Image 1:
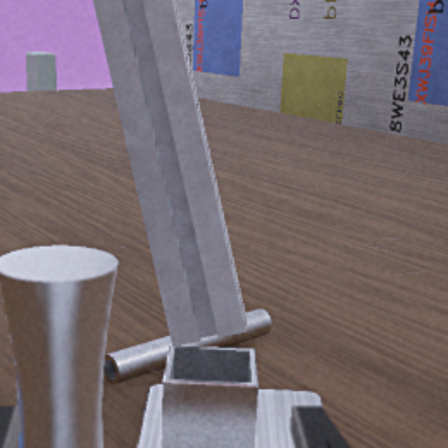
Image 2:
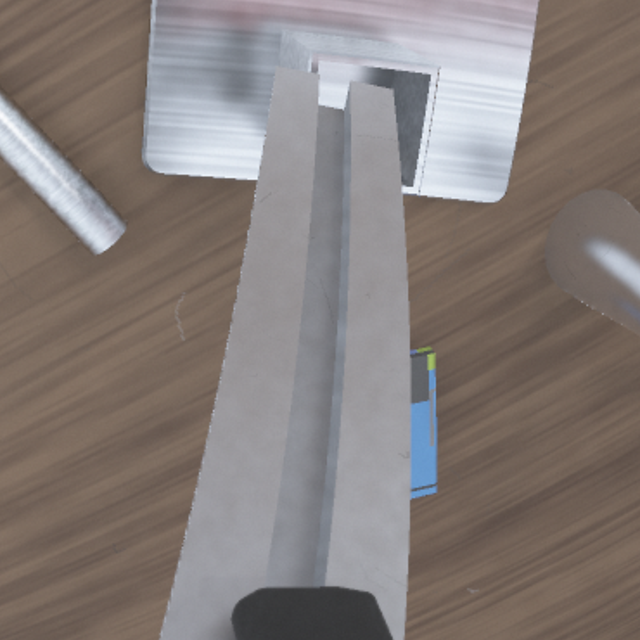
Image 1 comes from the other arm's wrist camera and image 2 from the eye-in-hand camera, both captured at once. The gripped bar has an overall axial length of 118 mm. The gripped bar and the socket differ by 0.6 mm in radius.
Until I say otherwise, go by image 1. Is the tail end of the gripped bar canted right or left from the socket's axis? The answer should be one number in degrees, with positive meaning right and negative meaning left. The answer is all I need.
-15.0
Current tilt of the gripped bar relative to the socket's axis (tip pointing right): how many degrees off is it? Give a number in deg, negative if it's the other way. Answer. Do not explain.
15.0
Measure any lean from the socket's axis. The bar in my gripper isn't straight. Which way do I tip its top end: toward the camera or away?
Toward the camera.
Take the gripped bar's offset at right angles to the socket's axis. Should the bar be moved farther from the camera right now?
No
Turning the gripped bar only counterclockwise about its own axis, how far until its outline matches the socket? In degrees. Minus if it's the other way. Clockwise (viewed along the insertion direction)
1.3
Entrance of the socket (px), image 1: (211,364)
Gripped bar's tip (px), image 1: (211,333)
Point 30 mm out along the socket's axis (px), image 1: (215,257)
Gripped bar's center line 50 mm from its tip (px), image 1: (171,157)
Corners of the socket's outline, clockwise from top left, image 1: (174,347), (249,350), (251,382), (169,378)
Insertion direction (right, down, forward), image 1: [-0.02, 0.94, 0.34]
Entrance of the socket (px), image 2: (368,125)
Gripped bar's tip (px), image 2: (324,129)
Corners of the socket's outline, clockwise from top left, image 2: (319,60), (431,74), (413,187), (304,176)
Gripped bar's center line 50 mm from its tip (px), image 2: (312,311)
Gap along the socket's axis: 5.0 mm
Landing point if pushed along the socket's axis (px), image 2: (317,122)
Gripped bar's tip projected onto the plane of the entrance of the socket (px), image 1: (210,350)
